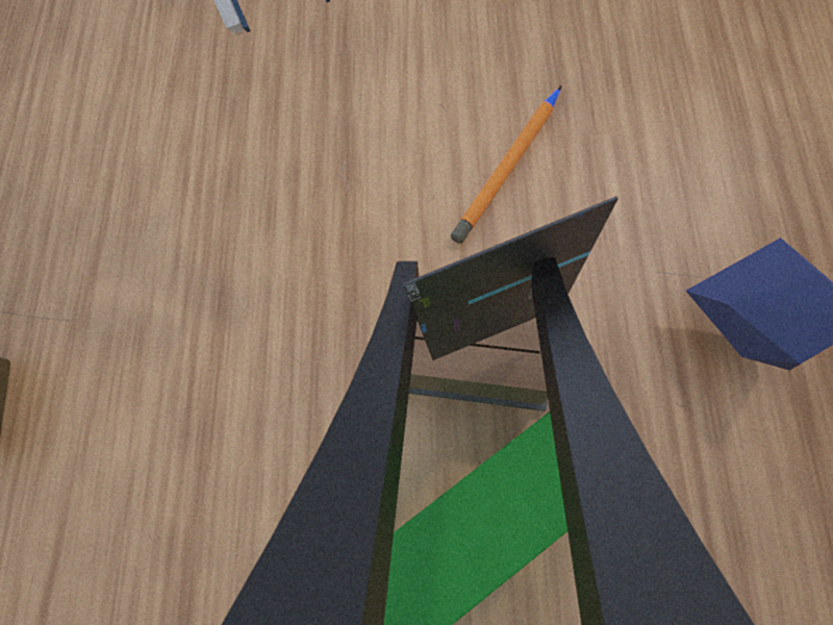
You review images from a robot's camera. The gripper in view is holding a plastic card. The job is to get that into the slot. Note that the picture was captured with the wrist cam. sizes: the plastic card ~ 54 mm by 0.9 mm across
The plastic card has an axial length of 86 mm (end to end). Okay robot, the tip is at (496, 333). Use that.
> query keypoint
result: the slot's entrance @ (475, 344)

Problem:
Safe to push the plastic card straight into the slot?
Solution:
Not yet. Roll the plastic card 30° clockwise, as seen from its upper end. Shift the plastic card 8.3 mm left and 0.9 mm toward the top of the picture. Then push it straight in.
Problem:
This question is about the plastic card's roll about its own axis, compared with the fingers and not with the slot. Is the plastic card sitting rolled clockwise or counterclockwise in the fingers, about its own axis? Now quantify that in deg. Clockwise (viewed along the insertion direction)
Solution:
Counterclockwise, 22°
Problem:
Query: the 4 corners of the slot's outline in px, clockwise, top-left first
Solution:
(415, 336), (537, 350), (537, 353), (415, 339)
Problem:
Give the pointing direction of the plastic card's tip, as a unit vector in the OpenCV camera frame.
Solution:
[0.09, 0.29, 0.95]
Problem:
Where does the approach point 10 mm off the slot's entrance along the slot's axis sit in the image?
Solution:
(475, 339)
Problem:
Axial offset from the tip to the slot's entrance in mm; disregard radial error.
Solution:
Unclear when looking along the axis: probably 2 to 26 mm. A look from the side would help.
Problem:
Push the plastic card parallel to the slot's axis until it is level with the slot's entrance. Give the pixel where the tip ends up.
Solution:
(495, 346)
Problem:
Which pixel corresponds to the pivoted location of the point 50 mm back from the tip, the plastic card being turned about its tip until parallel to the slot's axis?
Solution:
(502, 290)
